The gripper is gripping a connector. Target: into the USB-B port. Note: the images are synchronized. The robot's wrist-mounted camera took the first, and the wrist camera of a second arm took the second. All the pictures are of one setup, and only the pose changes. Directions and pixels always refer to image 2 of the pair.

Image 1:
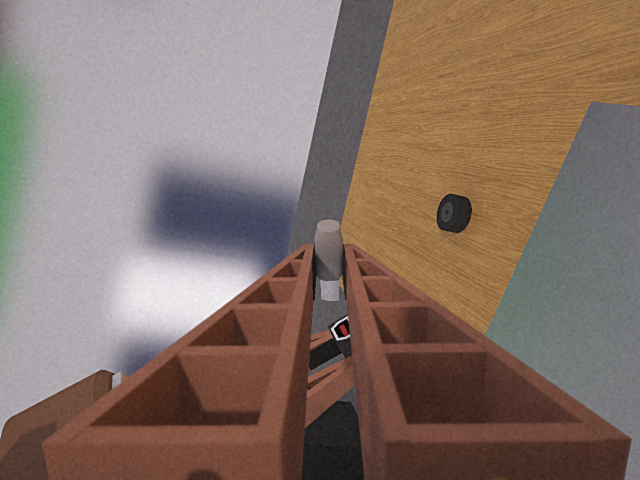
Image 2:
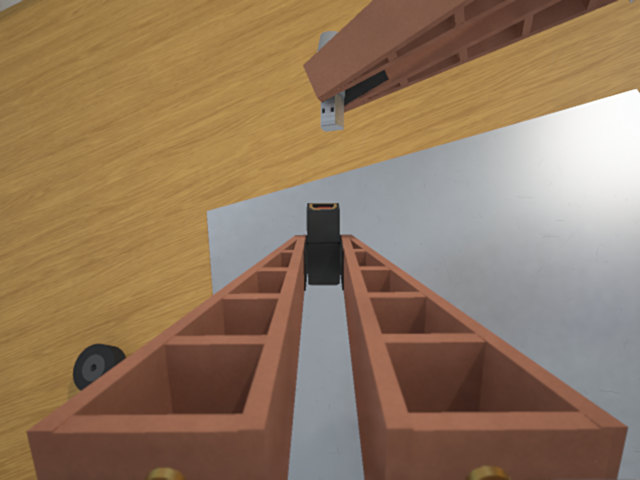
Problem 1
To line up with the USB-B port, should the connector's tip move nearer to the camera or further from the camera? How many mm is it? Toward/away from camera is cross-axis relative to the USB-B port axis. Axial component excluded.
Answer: Nearer, 2.6 mm
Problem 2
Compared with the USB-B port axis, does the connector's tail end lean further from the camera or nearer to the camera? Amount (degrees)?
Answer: Further, 20°
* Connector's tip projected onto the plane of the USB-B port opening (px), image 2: (331, 204)

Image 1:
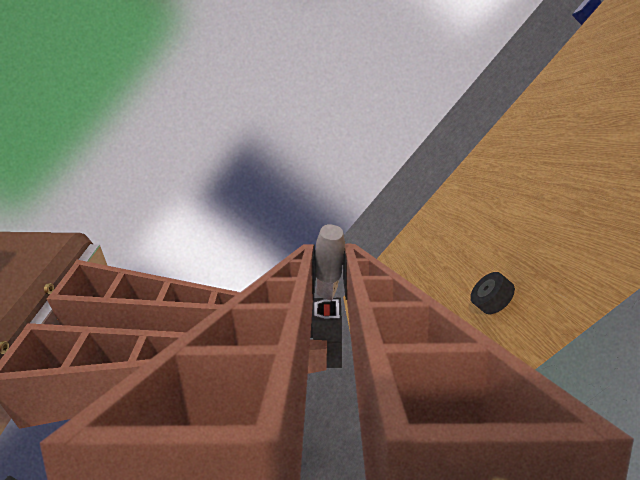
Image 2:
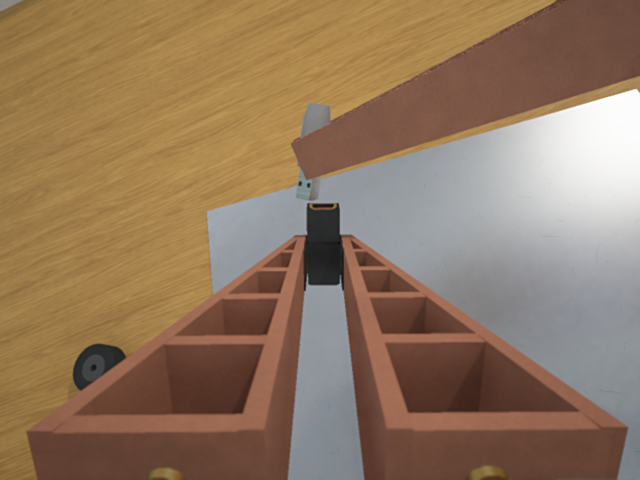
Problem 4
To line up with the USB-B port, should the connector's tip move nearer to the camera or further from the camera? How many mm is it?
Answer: Nearer, 0.2 mm
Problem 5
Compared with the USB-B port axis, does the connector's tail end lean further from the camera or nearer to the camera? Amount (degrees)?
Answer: Further, 4°
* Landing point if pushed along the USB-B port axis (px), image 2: (305, 206)

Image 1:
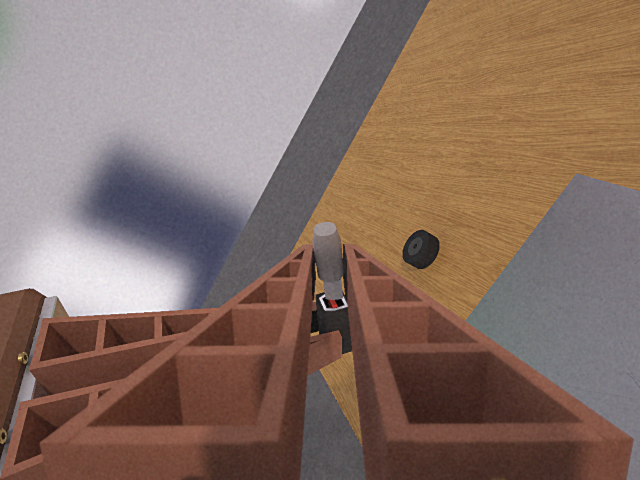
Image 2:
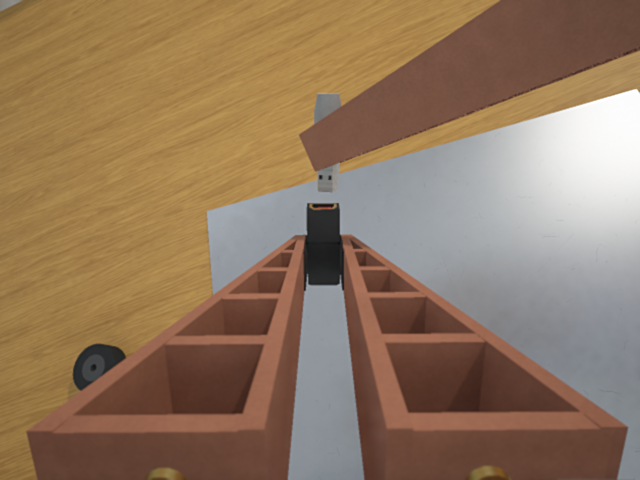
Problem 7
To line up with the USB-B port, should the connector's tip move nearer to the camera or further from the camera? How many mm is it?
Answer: 0.0 mm
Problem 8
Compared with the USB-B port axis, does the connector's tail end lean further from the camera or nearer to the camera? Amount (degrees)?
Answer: Nearer, 3°
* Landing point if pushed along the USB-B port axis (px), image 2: (327, 206)

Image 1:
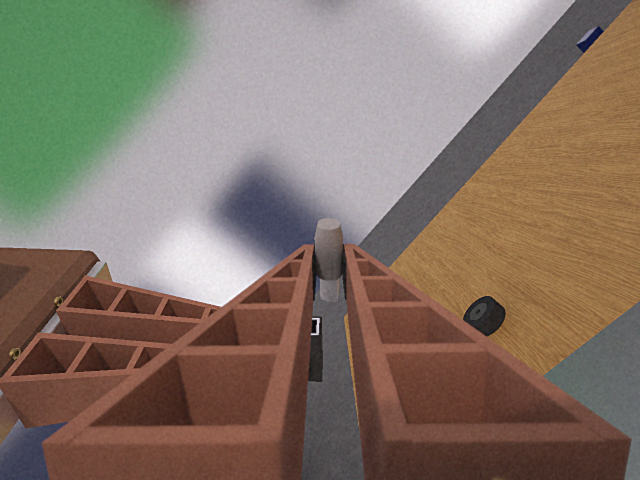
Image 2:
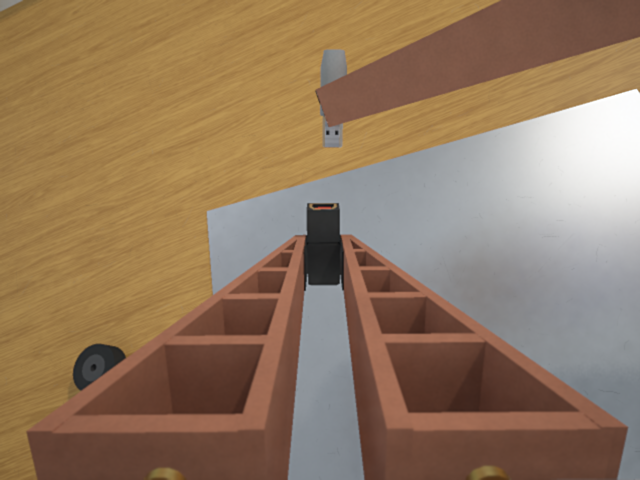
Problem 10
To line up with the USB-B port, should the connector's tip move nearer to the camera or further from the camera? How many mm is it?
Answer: Nearer, 10.3 mm
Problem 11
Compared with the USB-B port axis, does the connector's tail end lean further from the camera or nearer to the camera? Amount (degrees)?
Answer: 0°
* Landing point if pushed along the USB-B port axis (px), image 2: (332, 200)
